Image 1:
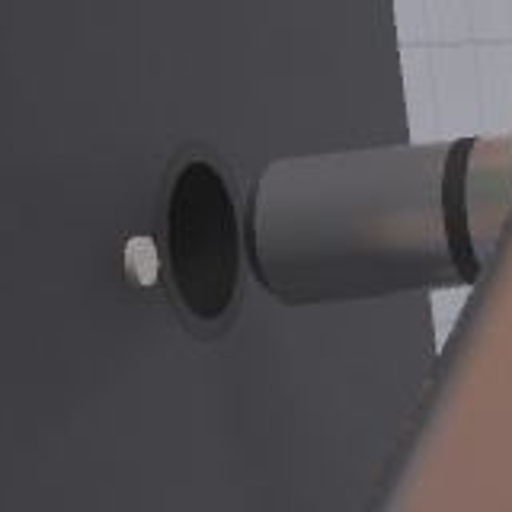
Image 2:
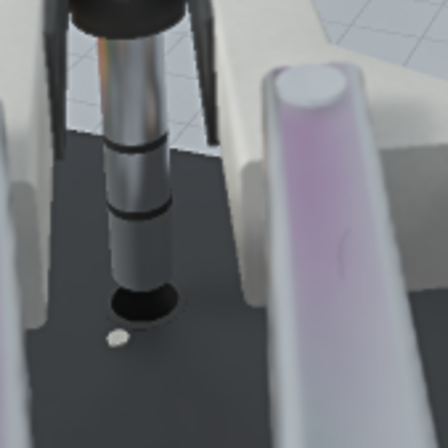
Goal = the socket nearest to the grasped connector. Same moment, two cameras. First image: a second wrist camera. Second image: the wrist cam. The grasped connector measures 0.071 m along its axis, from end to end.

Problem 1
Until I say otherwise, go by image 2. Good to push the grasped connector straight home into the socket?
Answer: Yes. It's lined up and straight, so push it straight in.
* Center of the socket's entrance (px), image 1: (203, 240)
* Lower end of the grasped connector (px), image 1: (265, 235)
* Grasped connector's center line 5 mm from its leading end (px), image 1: (378, 222)
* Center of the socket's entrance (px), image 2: (144, 300)
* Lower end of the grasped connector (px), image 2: (144, 277)
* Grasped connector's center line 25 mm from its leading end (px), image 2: (131, 58)
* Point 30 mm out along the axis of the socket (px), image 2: (129, 37)
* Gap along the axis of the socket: 2.7 mm
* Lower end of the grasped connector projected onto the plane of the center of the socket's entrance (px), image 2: (145, 300)
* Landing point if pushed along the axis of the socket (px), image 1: (204, 242)
